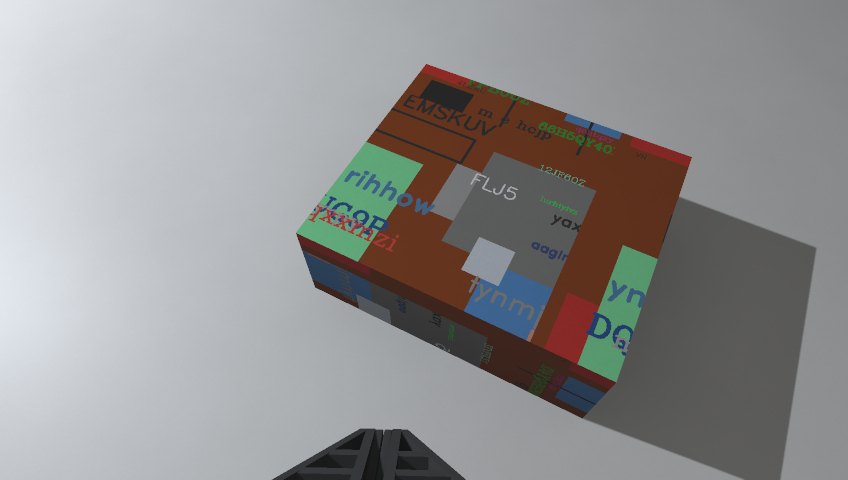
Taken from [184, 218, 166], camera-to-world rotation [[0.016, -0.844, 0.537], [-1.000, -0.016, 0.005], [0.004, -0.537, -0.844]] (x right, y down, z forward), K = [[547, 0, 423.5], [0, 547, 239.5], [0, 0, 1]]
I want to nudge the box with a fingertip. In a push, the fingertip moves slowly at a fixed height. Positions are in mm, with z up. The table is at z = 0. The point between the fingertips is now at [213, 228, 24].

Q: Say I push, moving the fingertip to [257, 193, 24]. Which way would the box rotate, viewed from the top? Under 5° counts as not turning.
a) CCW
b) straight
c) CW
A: a

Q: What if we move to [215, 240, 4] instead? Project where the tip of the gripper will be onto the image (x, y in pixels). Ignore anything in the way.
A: [345, 456]

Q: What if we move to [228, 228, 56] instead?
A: [379, 343]

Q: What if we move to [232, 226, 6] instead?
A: [398, 394]

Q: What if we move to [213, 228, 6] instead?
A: [387, 462]

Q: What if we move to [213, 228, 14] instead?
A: [386, 456]
